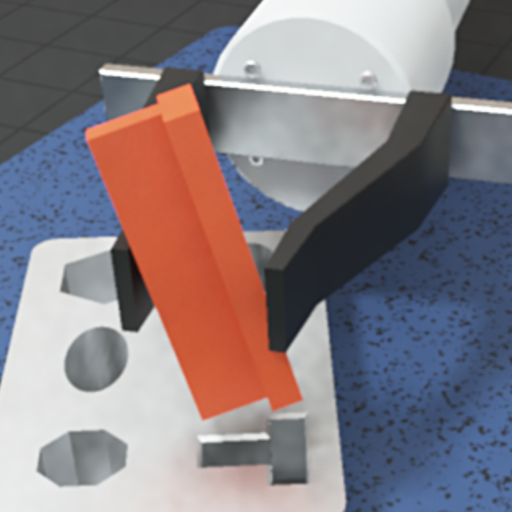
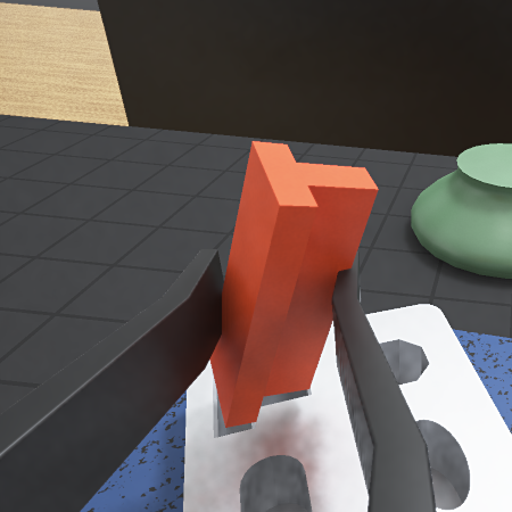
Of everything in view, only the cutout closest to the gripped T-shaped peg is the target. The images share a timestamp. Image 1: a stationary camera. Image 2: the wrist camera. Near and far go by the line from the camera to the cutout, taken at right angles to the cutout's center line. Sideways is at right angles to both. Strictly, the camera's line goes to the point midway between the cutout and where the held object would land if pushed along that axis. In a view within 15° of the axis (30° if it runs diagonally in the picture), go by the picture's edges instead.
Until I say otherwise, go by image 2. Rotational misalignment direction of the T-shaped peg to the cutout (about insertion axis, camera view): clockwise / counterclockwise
counterclockwise

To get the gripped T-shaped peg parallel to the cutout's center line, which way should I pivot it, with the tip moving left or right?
right

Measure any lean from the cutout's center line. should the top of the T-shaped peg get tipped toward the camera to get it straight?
no

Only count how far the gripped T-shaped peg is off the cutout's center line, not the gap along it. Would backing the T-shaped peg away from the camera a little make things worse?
No

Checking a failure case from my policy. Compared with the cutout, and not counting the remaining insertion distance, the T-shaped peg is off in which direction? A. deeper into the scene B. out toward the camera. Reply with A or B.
B
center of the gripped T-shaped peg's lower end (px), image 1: (248, 395)
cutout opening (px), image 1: (254, 449)
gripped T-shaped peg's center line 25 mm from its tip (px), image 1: (214, 307)
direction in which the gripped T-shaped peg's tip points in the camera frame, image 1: [0.29, 0.81, 0.51]
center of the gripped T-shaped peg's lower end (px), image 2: (263, 383)
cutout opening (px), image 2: (262, 391)
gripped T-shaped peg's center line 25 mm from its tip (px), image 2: (279, 323)
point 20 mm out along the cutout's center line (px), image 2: (254, 342)
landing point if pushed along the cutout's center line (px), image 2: (267, 409)
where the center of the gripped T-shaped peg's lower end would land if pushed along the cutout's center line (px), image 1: (250, 429)

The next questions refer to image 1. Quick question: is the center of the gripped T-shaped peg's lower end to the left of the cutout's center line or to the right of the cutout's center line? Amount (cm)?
left, 0.06 cm

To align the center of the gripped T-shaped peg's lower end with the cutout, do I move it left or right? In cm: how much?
right, 0.06 cm
